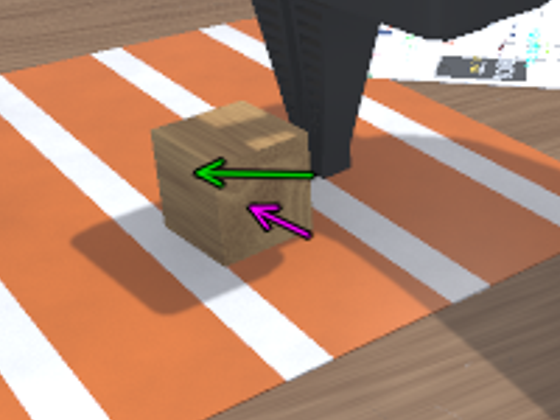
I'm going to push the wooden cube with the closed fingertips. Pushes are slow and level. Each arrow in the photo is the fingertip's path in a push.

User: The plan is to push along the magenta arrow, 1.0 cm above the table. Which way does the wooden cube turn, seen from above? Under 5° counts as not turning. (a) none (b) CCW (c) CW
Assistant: a
